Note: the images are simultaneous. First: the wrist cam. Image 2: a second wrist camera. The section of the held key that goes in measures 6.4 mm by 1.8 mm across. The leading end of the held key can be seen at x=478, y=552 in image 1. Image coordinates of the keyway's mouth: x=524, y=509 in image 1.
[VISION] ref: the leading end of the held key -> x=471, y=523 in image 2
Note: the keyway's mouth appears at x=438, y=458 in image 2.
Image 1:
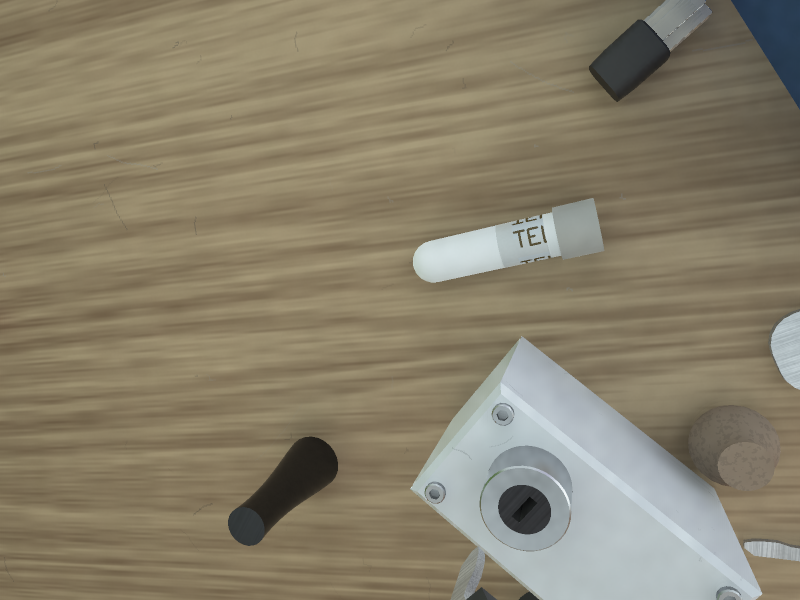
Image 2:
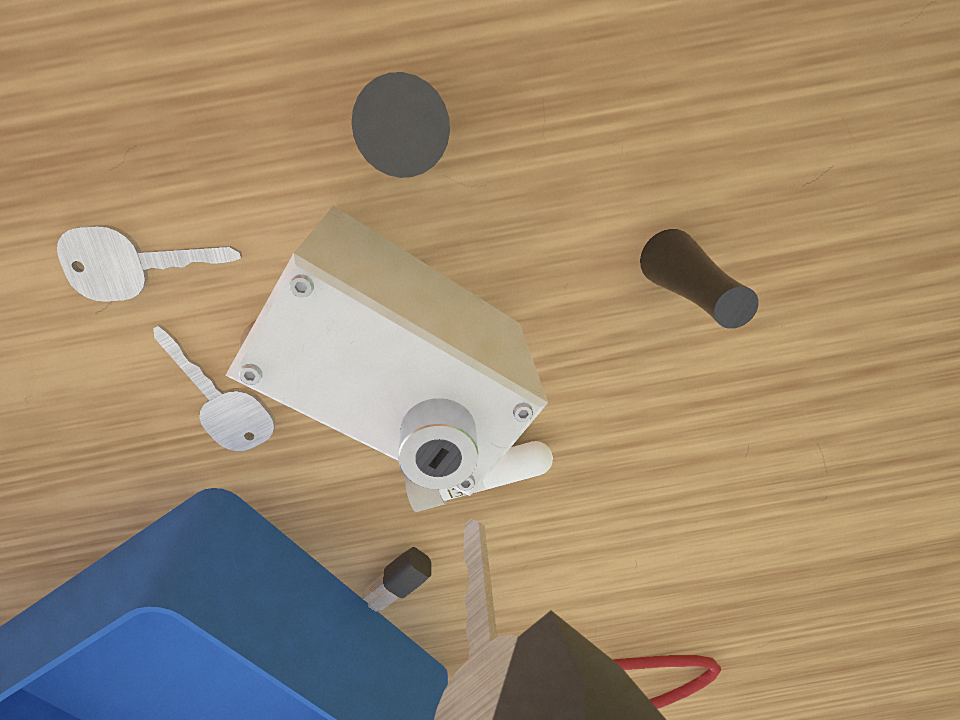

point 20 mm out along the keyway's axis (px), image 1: x=515, y=554
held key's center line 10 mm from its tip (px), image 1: x=469, y=580
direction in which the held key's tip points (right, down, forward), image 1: [0.27, -0.16, 0.95]
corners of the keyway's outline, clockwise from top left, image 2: x=442, y=447, x=449, y=451, x=435, y=469, x=428, y=465
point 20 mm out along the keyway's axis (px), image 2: x=439, y=510
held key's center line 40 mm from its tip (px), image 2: x=485, y=691
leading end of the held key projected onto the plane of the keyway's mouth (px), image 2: x=466, y=460
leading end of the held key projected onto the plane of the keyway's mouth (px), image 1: x=493, y=500
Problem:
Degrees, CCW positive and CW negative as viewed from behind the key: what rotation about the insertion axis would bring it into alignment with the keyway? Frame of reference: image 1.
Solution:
6°
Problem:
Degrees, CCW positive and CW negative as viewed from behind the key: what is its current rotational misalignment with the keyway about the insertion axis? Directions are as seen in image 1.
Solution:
-6°
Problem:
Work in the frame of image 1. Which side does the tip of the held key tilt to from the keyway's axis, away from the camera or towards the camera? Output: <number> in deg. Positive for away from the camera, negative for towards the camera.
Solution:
-1
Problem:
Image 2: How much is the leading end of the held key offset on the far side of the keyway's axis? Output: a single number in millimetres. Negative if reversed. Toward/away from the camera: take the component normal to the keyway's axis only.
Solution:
1.2
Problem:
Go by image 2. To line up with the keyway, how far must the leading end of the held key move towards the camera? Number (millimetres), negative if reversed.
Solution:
1.2
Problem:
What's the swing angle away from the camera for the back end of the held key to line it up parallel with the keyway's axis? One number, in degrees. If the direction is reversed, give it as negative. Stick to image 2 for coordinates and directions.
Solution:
1
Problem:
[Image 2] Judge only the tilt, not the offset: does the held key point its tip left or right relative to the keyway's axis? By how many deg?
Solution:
0°
